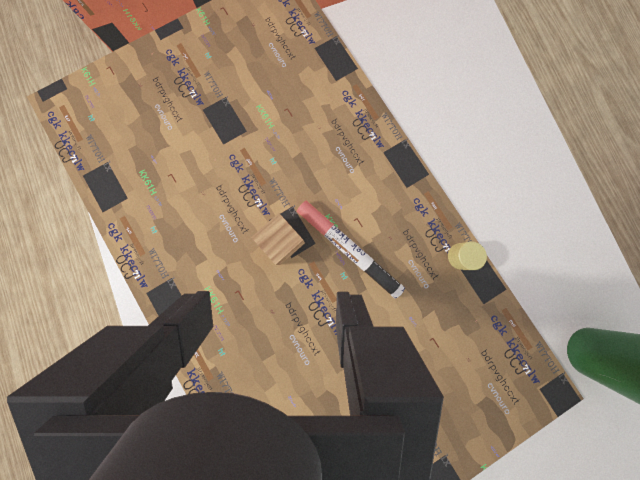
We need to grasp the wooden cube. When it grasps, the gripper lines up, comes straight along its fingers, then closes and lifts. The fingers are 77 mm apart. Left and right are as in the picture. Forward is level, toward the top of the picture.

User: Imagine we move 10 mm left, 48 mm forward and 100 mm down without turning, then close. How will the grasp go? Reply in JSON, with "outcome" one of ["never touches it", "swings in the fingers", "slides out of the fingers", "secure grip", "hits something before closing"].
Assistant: {"outcome": "secure grip"}

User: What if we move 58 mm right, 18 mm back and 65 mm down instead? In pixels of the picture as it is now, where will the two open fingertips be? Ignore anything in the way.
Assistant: (308, 317) and (396, 317)

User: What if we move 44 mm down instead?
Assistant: (234, 299) and (331, 300)
